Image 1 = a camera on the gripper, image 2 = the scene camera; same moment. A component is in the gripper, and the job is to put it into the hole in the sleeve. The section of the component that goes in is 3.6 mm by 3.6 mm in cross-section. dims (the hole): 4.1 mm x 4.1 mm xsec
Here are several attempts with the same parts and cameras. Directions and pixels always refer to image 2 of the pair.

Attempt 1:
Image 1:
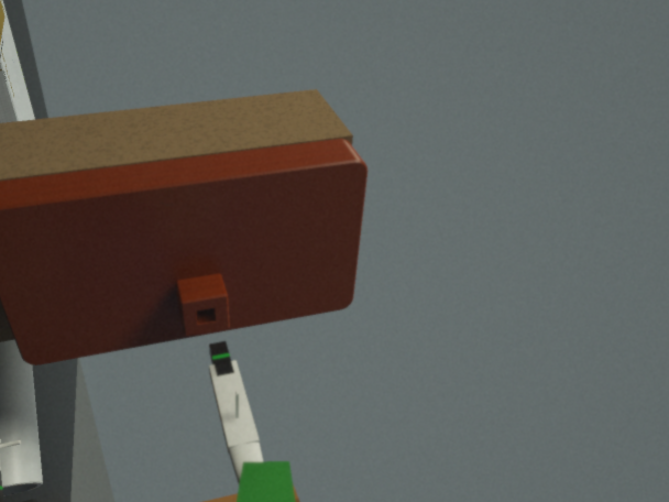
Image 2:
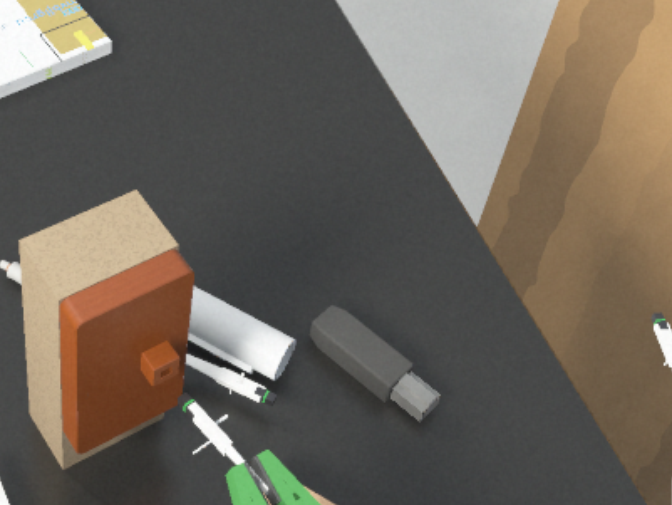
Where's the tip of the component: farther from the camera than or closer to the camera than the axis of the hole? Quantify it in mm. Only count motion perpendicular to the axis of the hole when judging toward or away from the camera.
1 mm closer

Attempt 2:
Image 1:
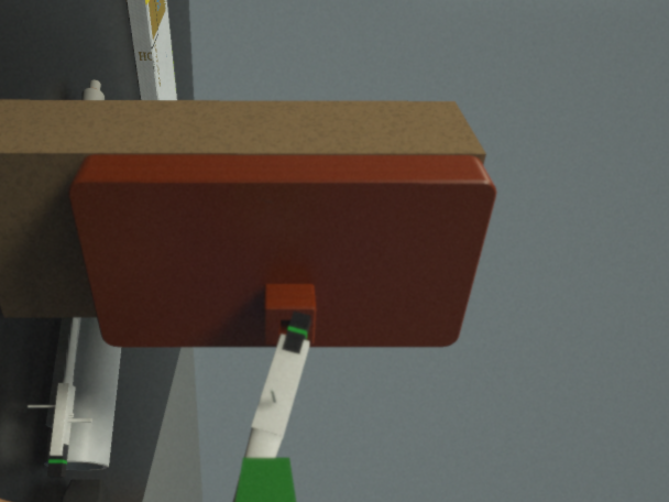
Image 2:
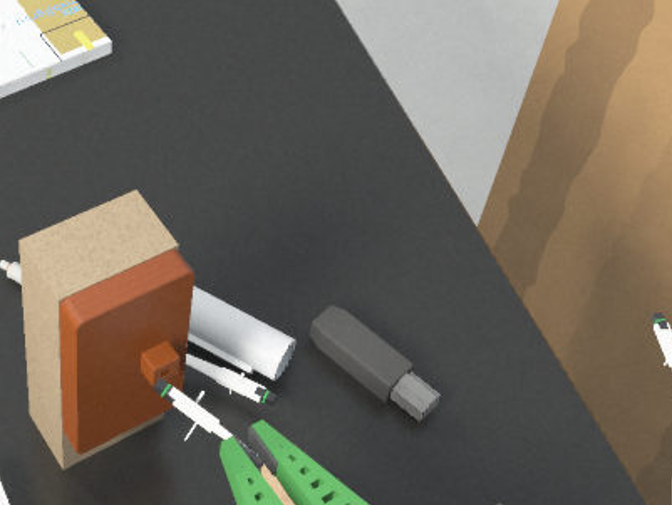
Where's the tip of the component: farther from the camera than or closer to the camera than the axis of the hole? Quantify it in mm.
4 mm closer
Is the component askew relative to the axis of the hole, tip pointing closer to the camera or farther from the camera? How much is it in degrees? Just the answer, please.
26.9 degrees closer

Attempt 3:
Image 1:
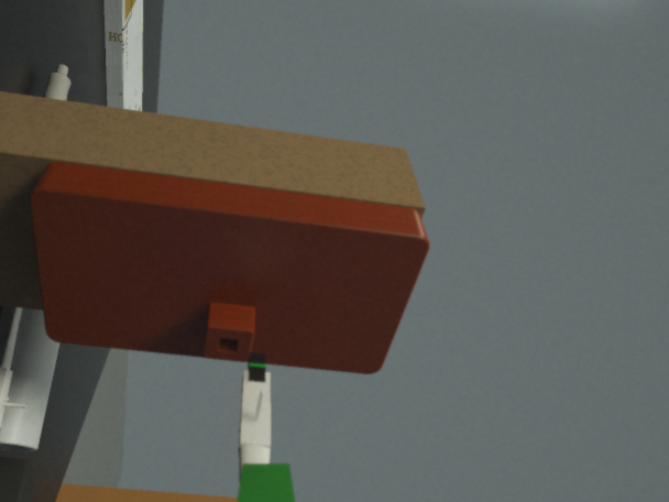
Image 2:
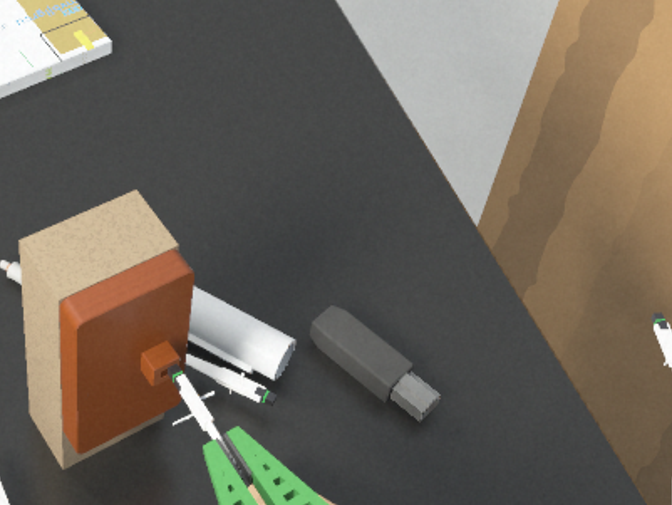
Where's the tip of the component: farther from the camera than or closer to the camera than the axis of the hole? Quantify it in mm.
6 mm closer
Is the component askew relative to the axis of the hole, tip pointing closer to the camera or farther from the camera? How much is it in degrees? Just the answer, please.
0.6 degrees farther

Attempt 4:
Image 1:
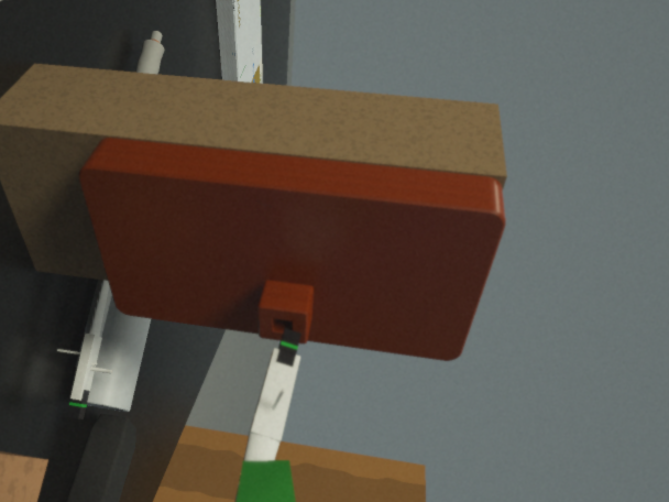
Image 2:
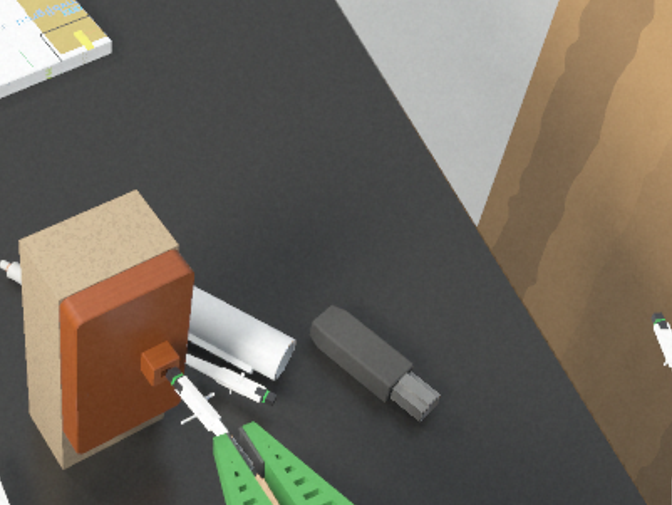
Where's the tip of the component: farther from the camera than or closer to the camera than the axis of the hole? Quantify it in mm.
2 mm closer
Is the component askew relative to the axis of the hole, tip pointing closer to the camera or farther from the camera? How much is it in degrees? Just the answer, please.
4.5 degrees closer

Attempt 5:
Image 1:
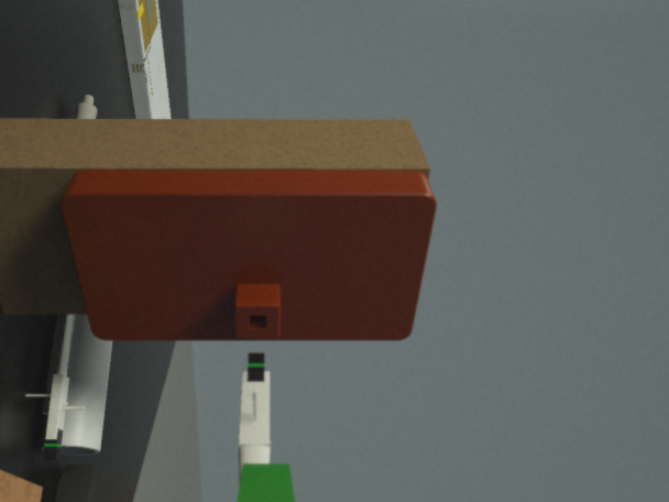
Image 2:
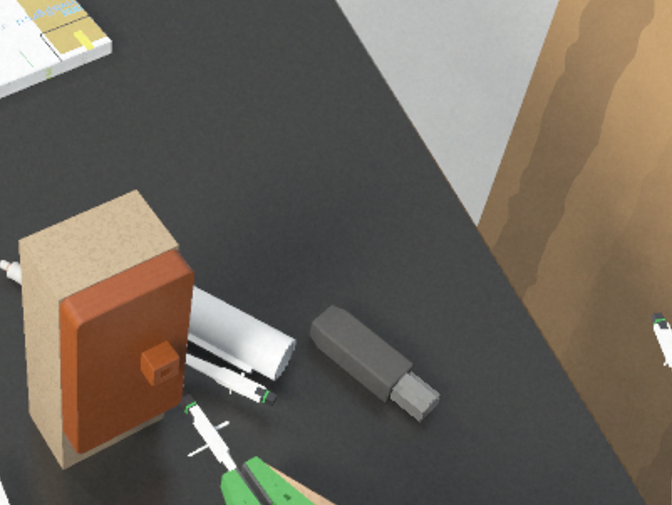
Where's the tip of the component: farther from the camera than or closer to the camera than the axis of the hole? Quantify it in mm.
0 mm
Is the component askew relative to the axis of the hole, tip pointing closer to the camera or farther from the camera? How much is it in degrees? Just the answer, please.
0.0 degrees

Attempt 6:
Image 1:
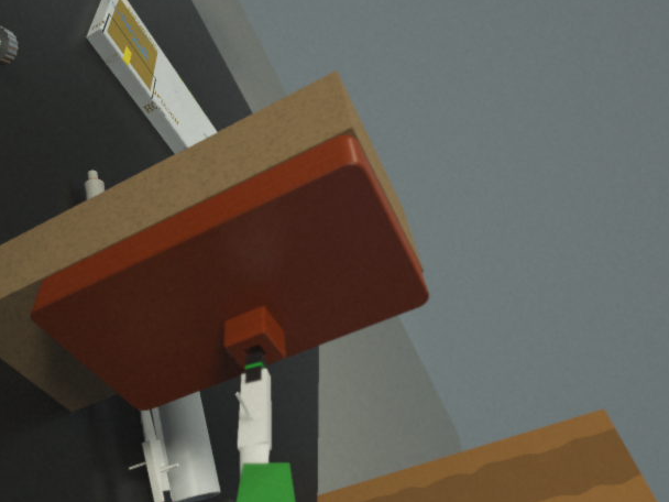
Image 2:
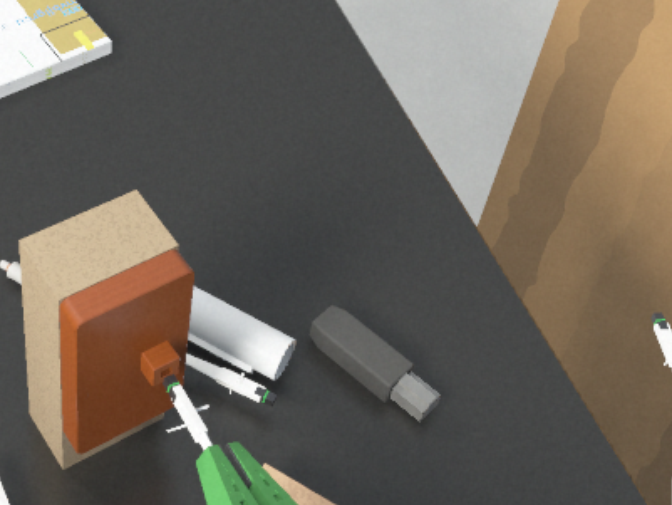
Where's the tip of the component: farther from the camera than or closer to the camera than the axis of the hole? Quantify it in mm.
1 mm closer
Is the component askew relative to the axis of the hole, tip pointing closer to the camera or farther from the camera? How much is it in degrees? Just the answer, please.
1.4 degrees farther
